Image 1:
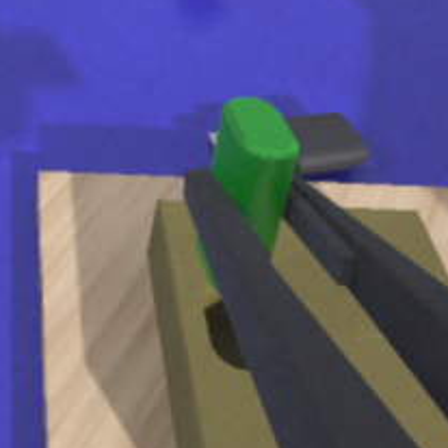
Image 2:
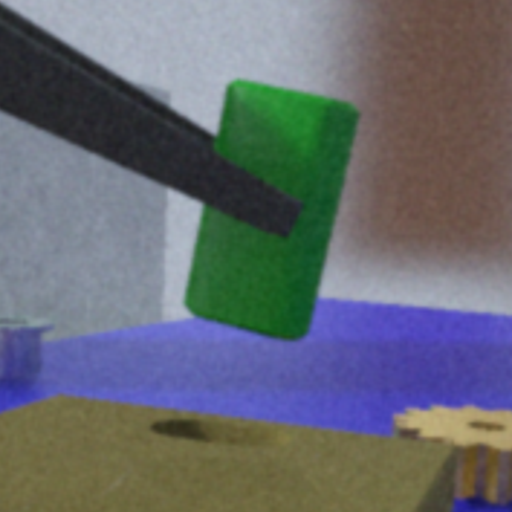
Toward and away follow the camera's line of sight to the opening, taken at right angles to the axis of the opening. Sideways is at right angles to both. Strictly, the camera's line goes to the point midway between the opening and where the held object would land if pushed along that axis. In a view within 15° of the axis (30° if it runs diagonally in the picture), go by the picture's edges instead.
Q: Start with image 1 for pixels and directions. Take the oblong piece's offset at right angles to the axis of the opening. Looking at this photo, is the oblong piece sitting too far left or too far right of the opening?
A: It's sitting too far left.
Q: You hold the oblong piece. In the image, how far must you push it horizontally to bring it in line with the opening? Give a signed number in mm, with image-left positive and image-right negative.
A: -4.5 mm
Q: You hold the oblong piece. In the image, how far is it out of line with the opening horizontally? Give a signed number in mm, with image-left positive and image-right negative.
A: +4.5 mm
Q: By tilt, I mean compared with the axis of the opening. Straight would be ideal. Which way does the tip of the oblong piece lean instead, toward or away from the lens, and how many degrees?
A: Toward the lens, 10°
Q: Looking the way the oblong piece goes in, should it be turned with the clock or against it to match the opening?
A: With it
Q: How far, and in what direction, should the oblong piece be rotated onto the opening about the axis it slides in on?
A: 3 degrees clockwise
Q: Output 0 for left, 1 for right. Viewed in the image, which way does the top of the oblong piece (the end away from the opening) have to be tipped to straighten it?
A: 1
